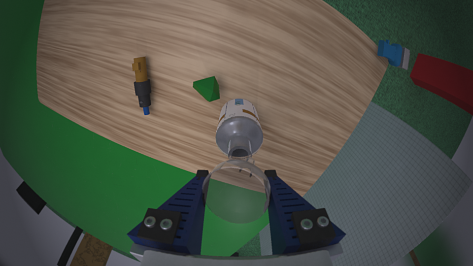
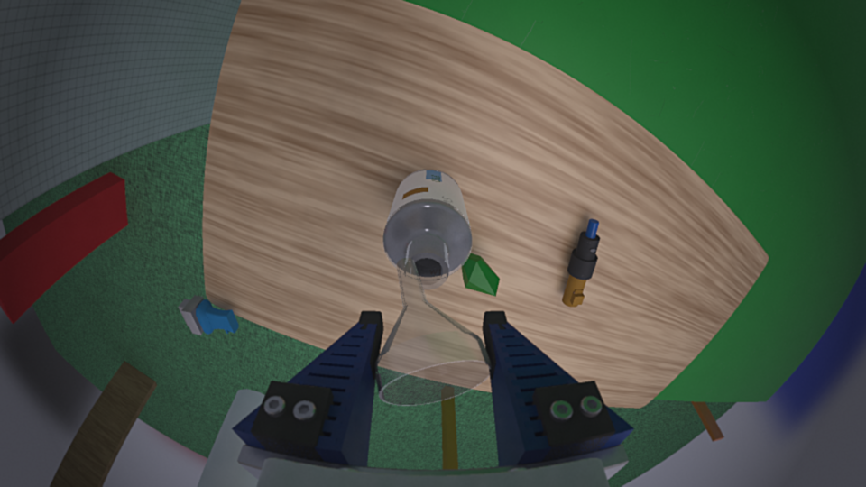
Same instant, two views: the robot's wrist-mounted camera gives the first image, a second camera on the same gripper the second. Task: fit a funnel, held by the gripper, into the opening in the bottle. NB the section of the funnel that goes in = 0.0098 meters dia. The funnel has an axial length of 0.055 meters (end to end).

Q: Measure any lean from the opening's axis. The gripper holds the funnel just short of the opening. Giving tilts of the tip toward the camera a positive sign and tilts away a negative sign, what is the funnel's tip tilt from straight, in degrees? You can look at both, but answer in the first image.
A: -17°

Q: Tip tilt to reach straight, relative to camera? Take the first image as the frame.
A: 17° toward the camera.

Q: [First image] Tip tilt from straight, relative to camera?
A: 17° away from the camera.

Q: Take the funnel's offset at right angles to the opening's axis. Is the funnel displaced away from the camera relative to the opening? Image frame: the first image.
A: Yes

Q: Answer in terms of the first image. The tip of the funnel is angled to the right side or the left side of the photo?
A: It is angled to the right side.

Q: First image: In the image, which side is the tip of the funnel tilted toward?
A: Right

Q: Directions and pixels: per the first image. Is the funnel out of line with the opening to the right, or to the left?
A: right
